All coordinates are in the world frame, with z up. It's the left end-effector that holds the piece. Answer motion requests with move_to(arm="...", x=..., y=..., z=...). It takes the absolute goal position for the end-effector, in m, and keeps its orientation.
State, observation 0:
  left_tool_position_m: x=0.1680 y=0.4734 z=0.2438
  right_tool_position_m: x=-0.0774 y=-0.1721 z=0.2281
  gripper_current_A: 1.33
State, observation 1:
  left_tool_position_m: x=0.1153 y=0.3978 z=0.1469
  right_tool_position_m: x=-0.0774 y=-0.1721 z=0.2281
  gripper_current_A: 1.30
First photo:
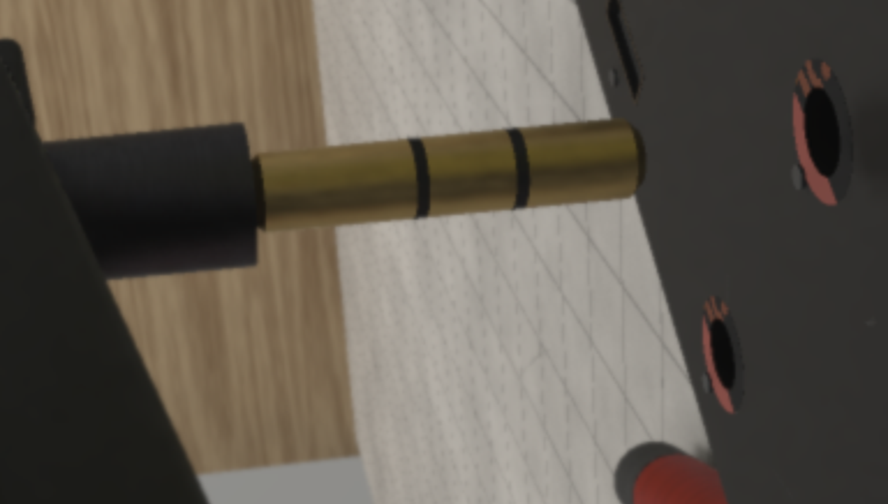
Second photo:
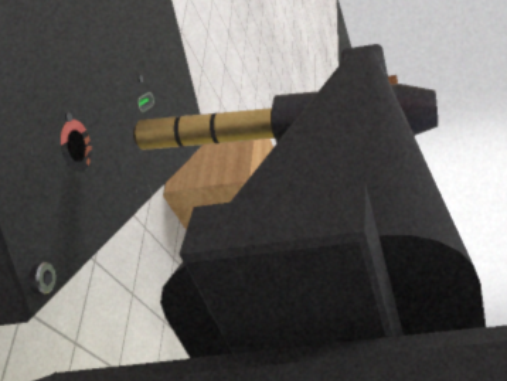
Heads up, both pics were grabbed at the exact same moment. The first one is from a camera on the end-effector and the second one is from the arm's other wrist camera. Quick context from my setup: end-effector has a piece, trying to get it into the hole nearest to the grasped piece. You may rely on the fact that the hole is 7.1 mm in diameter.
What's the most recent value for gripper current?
1.30 A
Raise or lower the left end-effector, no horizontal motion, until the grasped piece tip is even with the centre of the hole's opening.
move_to(arm="left", x=0.1153, y=0.3978, z=0.1332)
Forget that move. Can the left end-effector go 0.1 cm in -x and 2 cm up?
move_to(arm="left", x=0.1143, y=0.3978, z=0.1669)
